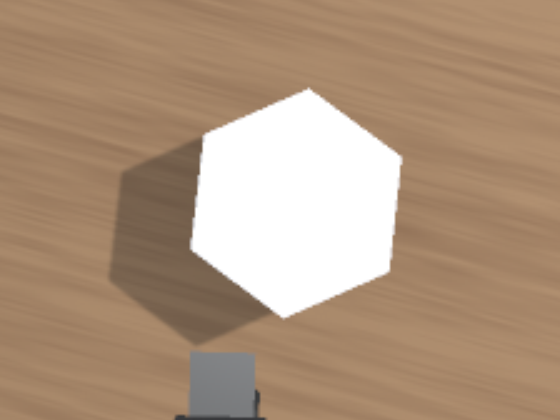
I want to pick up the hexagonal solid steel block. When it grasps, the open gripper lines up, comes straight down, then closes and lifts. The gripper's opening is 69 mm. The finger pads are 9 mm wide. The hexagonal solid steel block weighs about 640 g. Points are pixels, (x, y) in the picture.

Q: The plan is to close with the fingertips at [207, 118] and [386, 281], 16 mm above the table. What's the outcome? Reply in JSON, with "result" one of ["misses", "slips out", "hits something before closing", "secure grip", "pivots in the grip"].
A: {"result": "secure grip"}
